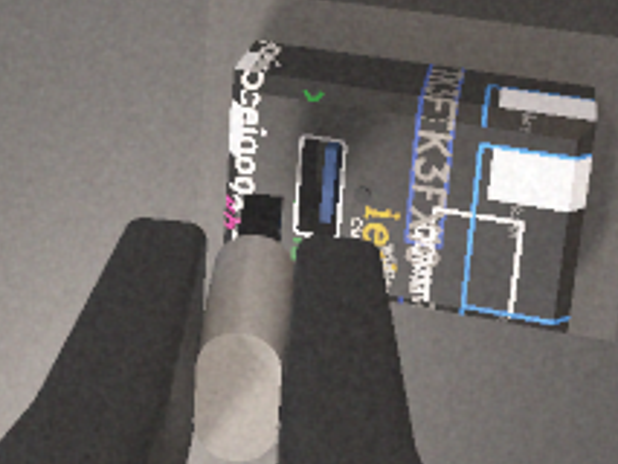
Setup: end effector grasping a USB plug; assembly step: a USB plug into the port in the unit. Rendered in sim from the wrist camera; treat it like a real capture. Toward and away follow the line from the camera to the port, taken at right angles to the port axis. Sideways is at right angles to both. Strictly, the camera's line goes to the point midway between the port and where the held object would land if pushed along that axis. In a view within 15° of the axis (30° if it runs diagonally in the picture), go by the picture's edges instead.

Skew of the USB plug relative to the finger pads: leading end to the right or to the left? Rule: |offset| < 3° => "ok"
ok
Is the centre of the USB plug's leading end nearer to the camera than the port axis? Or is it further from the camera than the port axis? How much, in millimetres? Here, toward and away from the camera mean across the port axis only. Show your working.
Leading end at x=261, y=241, port at x=319, y=187
Gap along the axis ≈ 9.2 mm
Pushed straight in, it lands at x=278, y=206
Its miss has a component of 35.3 px further from the camera
Scale that way ≈ 7.41 px/mm
Offset = 35.3 / 7.41 = 4.8 mm
So: Further, 4.8 mm
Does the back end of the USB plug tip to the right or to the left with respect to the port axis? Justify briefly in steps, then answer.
Leading end at x=261, y=241
30 mm back along its center line: x=237, y=397
If it were straight, that would be at x=186, y=390
The difference has a component of 48.7 px to the right
At about 11.01 px/mm, that's 48.7 / 11.01 = 4.4 mm
Its back end leans asin(4.4 / 30) = 8° that way, so its leading end points to the left
So: Right
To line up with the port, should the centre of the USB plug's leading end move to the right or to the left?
Right
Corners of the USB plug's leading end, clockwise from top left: x=244, y=191, x=284, y=195, x=277, y=290, x=238, y=286
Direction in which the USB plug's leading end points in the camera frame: [0.10, -0.24, 0.96]
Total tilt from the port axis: 9°
